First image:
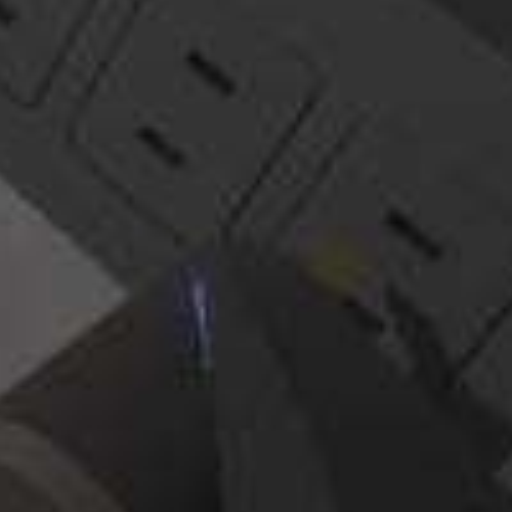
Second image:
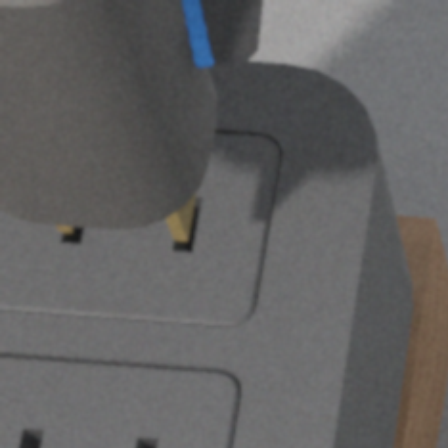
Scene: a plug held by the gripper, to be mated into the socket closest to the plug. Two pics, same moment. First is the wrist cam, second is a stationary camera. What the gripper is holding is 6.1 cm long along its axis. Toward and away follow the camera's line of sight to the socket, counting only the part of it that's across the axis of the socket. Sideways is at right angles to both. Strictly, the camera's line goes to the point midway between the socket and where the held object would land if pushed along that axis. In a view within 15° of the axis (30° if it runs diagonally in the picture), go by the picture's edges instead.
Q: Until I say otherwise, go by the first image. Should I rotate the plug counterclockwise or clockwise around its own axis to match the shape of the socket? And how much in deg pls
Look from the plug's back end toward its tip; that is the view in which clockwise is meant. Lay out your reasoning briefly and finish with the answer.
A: Across its tip, its midline runs from (292,275) to (337,313)
Matched to the socket, that would run from (292,275) to (337,313)
So it's rolled about 0°
Final answer: 0°
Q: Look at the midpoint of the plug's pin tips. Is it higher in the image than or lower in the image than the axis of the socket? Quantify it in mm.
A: 0.2 mm higher
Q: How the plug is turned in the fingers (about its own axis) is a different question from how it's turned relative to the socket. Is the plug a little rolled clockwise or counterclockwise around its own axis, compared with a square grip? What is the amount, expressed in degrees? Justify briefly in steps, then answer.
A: Across its tip, its midline runs from (292,275) to (337,313)
Square in the fingers, that would run from (289,280) to (340,308)
So it's rolled about 14° clockwise
Final answer: 14° clockwise
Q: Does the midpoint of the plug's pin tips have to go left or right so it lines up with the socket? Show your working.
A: Tip at (314,294), socket at (384,274)
Gap along the axis ≈ 9.7 mm
Pushed straight in, it lands at (344,264)
Its miss has a component of 41.2 px left
Scale that way ≈ 8.45 px/mm
Offset = 41.2 / 8.45 = 4.9 mm
Final answer: right
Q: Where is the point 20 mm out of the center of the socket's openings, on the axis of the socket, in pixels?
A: (322,344)
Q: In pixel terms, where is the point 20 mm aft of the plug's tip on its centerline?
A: (240,369)
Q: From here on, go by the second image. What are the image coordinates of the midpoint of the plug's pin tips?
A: (128,213)
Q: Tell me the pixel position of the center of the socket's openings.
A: (131,220)
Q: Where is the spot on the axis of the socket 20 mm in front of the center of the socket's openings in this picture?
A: (94,130)
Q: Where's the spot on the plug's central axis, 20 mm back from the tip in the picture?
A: (90,119)
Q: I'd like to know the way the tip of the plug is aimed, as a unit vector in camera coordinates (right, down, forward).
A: [-0.03, 0.40, 0.92]
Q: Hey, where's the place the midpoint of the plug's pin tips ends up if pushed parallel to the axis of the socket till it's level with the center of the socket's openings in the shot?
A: (145,254)
